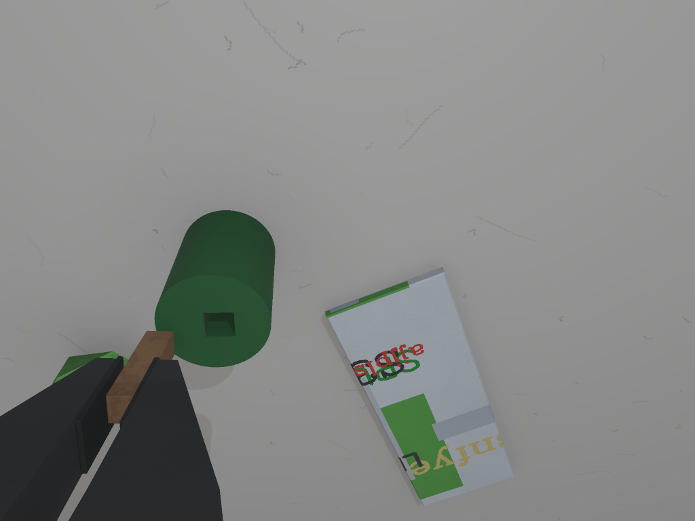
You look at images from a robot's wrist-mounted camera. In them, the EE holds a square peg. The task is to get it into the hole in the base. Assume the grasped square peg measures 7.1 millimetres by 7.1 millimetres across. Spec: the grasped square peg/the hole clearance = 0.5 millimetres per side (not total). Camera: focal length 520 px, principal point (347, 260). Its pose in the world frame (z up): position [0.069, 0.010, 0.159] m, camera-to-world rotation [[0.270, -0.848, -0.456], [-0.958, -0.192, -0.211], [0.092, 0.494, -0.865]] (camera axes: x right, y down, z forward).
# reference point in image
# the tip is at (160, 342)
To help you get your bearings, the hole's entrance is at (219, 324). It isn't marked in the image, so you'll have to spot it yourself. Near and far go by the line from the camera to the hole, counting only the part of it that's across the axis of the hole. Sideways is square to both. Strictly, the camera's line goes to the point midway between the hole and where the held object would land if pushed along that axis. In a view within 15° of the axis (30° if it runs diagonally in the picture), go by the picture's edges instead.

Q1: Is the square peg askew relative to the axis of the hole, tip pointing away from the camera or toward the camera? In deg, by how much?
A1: Away, 9.1°

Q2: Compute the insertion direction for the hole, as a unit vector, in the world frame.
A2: [0.00, 0.00, -1.00]

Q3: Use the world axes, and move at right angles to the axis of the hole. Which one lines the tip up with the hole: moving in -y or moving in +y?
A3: -y

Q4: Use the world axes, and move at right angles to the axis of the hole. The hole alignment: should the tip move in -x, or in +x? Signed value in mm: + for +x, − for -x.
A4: 9

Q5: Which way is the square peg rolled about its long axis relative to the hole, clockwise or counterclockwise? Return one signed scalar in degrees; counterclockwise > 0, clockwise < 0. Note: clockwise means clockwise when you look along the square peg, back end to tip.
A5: -2.2

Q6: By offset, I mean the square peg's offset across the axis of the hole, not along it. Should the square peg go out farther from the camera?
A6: No

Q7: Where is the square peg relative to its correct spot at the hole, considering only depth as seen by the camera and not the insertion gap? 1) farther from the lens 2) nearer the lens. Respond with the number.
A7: 1

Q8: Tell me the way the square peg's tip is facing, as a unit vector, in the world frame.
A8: [-0.16, -0.06, -0.98]

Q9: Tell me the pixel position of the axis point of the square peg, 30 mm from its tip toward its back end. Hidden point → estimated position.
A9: (124, 408)

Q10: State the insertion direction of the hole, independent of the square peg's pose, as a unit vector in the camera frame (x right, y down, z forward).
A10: [-0.09, -0.49, 0.86]

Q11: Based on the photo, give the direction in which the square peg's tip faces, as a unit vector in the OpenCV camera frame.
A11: [-0.07, -0.34, 0.94]

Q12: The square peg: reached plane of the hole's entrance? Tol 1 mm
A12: Yes

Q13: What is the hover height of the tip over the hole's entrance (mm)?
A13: 1 mm

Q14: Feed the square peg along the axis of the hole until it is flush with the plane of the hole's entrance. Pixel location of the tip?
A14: (161, 340)

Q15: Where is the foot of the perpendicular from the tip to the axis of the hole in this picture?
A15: (219, 326)
